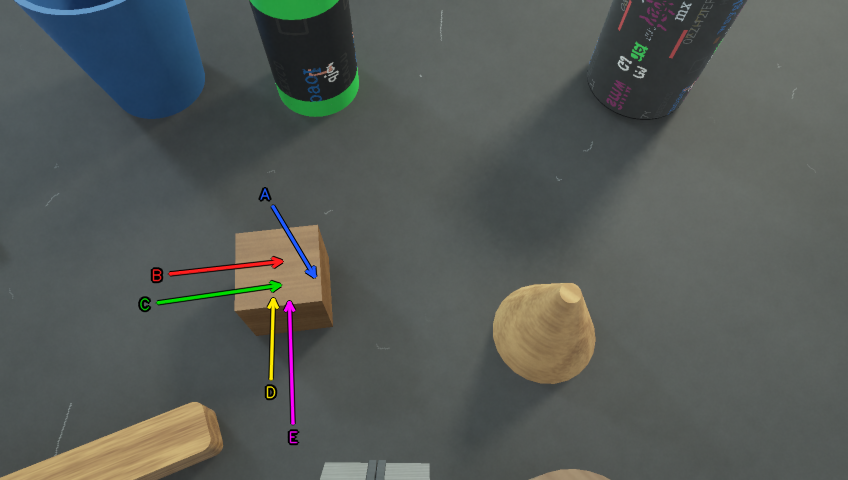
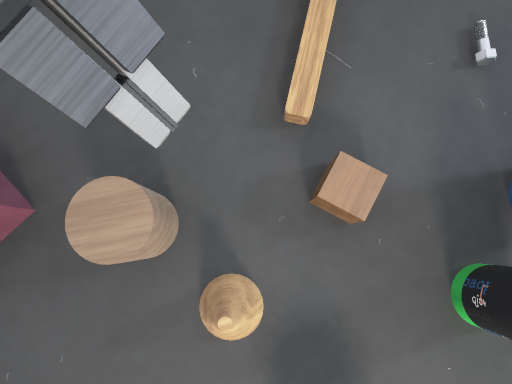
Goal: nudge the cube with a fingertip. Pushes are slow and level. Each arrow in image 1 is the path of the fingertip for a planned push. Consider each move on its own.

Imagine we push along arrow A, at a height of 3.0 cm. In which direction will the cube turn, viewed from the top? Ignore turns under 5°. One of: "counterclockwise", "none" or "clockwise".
clockwise

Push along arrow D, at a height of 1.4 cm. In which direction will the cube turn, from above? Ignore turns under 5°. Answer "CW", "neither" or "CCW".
CW

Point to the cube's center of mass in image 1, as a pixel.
(286, 281)
